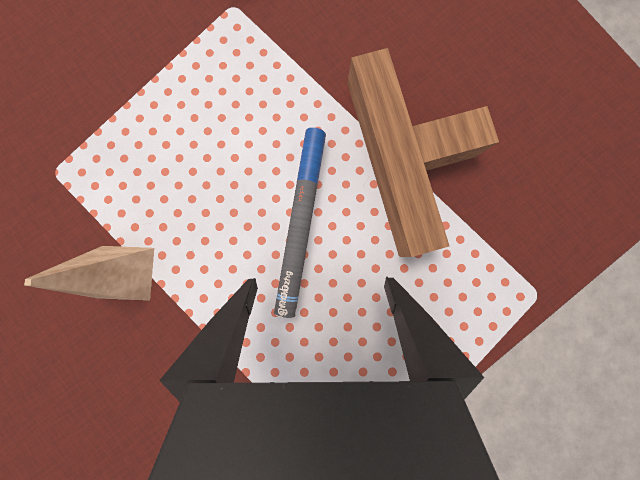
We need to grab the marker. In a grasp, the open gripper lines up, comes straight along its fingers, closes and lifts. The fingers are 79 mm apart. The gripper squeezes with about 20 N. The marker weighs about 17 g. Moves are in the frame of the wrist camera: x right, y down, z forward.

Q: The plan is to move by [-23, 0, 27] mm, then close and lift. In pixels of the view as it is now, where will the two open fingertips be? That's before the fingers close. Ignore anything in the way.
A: [235, 276] and [343, 275]

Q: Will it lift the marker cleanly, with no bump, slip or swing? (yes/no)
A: yes
